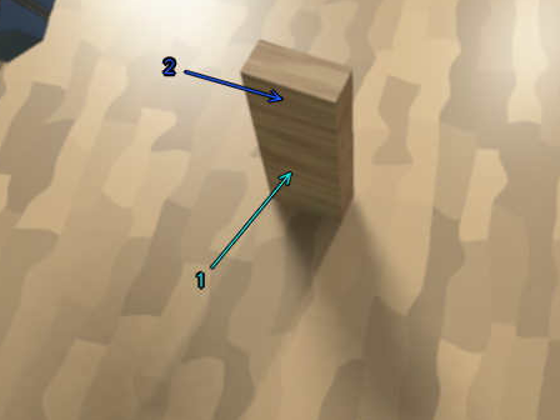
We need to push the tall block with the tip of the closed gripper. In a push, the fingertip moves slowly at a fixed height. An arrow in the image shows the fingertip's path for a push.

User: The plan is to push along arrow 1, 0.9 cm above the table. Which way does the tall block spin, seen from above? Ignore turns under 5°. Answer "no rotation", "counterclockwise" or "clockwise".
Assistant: clockwise
